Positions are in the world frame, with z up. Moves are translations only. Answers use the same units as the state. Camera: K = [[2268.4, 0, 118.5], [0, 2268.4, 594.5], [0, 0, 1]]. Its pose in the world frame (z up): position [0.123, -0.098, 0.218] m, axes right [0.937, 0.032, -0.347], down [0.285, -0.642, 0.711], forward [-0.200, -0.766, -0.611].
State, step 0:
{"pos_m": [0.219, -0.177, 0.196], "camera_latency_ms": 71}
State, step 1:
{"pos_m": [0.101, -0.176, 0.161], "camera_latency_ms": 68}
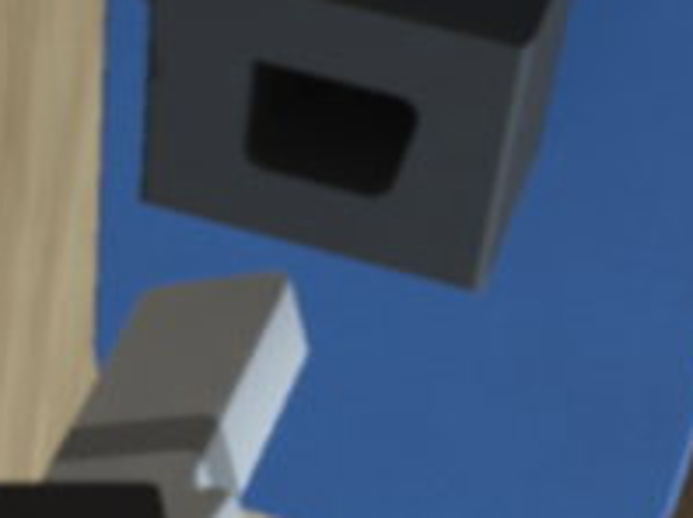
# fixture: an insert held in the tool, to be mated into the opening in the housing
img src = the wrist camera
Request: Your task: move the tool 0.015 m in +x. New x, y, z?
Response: [0.116, -0.176, 0.161]
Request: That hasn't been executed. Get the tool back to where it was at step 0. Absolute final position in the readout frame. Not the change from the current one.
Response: [0.219, -0.177, 0.196]
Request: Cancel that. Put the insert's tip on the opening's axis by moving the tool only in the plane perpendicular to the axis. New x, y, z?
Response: [0.103, -0.168, 0.161]
